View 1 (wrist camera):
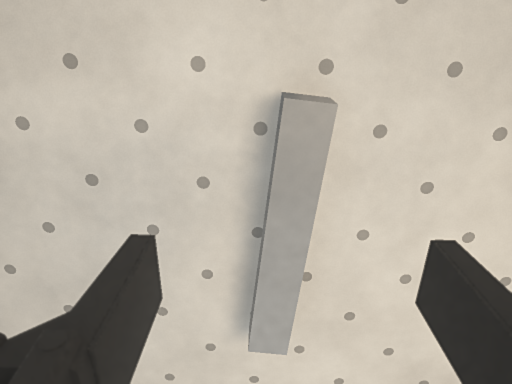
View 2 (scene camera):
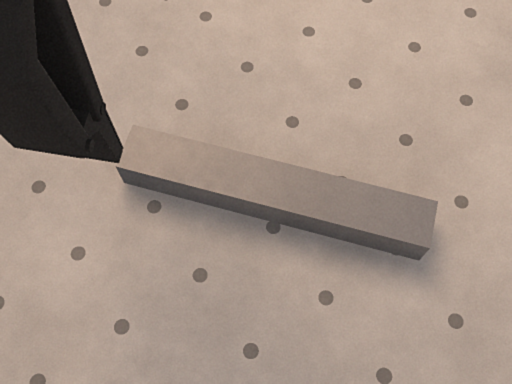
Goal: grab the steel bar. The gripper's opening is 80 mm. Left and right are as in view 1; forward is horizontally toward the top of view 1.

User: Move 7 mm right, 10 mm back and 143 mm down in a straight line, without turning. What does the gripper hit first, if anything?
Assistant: Nothing
